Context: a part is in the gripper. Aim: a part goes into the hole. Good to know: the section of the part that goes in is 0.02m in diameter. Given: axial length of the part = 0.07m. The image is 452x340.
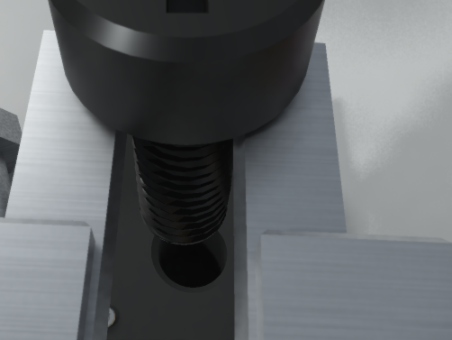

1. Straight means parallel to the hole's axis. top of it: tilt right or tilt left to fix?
right

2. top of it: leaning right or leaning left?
left

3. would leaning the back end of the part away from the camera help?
no

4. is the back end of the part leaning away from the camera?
yes

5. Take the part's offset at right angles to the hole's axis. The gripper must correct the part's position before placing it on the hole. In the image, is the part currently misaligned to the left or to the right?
To the left

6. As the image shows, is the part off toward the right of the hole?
No

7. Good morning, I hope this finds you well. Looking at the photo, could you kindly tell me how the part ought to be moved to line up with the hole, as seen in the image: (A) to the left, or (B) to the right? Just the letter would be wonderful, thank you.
B

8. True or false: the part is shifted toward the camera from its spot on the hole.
True

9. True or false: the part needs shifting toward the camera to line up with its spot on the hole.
False

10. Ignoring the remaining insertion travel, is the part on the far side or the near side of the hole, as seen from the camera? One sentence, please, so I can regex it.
It is on the near side.
